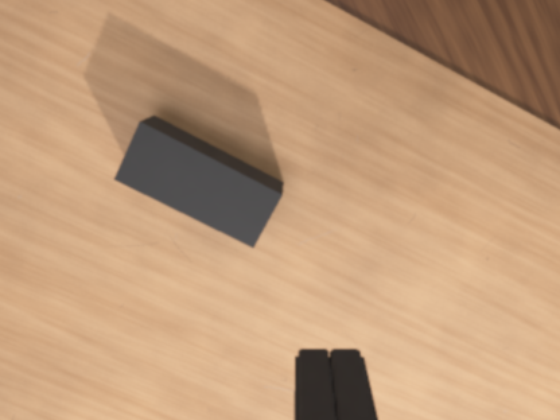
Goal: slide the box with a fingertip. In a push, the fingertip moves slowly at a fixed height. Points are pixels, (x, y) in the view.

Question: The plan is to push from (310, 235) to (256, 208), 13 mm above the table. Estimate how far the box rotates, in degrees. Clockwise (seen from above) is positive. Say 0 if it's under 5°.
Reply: 0
